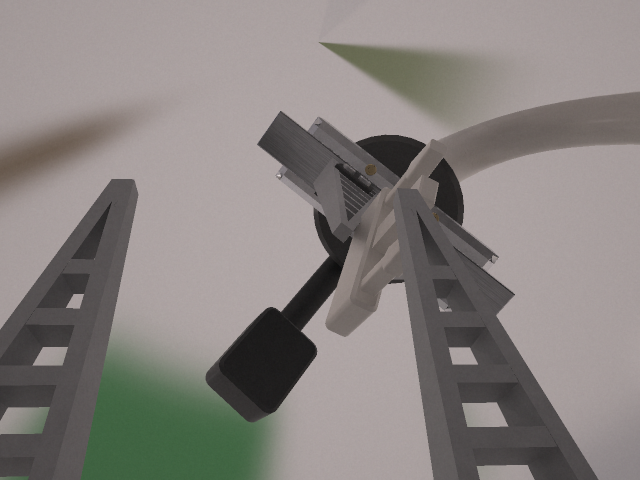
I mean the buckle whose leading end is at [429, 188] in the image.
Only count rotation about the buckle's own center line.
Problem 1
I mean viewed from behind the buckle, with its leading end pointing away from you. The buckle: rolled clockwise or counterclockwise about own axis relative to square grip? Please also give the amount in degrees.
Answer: Clockwise, 16°

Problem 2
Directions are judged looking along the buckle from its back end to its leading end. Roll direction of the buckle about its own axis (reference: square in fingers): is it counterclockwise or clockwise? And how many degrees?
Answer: Clockwise, 16°

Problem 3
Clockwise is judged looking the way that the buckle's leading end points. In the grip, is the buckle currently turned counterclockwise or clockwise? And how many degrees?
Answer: Clockwise, 16°

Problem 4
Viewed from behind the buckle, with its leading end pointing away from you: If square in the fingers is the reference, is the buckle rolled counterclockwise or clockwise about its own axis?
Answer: Clockwise
